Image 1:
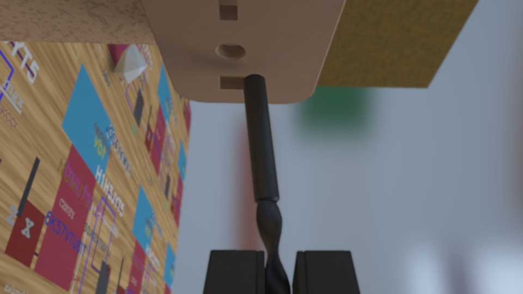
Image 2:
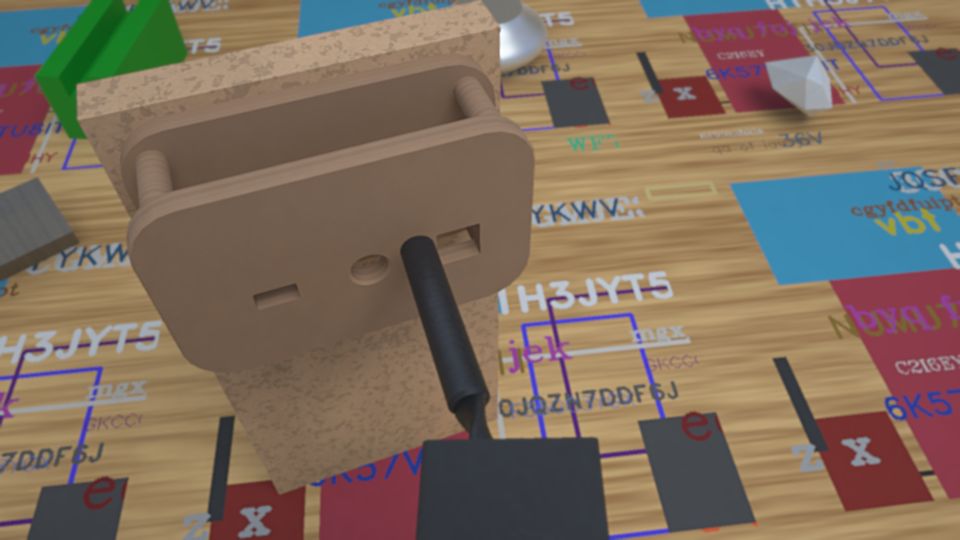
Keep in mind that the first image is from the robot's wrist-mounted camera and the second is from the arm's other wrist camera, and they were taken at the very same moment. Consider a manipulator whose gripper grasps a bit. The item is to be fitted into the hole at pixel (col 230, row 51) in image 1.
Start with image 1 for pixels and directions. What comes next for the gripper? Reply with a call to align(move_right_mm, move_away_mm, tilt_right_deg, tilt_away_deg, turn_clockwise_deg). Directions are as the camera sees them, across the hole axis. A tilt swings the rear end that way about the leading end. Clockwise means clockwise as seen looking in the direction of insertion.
align(-6.0, -7.8, -6, 5, 0)
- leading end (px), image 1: (253, 78)
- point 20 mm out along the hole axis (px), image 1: (228, 128)
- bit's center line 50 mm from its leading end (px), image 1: (275, 277)
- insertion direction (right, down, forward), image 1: [0.01, -0.95, 0.32]
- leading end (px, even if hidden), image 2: (416, 247)
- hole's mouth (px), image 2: (370, 270)
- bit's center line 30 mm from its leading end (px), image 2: (463, 385)
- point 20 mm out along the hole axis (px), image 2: (403, 361)
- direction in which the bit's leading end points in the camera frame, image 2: [-0.28, -0.66, 0.70]
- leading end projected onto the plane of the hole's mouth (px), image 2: (411, 234)
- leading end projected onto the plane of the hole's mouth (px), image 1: (253, 68)
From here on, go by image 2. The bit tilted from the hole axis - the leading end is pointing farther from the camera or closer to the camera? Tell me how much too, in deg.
farther, 7°
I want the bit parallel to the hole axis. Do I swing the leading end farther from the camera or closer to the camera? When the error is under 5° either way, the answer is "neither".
closer
